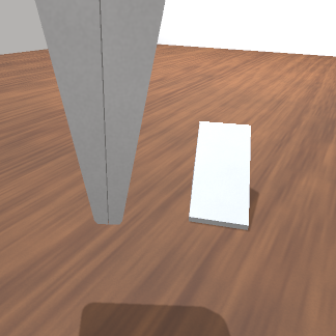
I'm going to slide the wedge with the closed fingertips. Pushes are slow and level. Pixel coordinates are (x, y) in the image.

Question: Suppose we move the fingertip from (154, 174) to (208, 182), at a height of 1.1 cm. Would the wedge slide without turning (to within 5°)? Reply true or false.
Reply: false
